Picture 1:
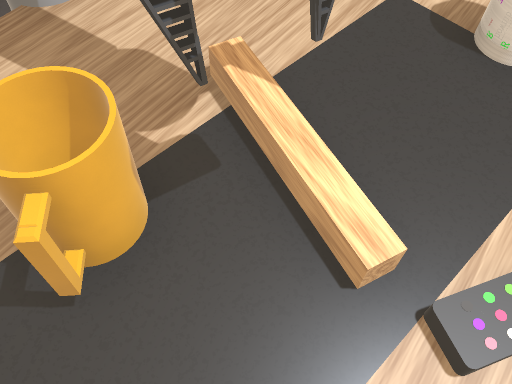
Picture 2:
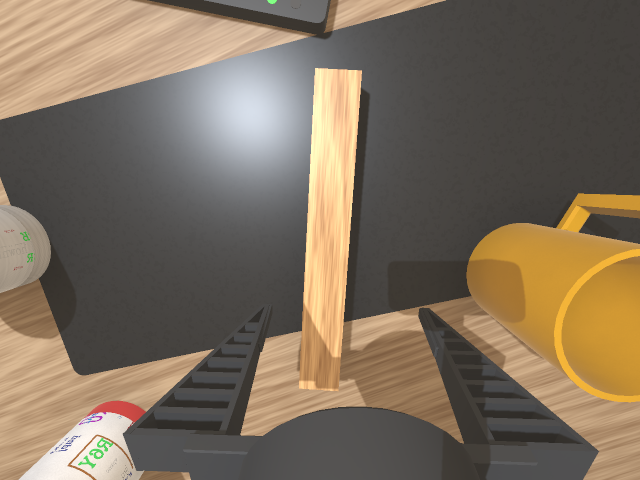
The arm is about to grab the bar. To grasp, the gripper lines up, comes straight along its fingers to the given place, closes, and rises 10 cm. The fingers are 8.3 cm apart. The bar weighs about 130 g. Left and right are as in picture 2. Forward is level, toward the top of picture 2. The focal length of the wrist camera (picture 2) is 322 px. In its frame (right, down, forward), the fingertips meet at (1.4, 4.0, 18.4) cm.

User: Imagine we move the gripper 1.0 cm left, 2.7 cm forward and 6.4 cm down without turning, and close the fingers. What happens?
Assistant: It's held firmly, and lifts cleanly.
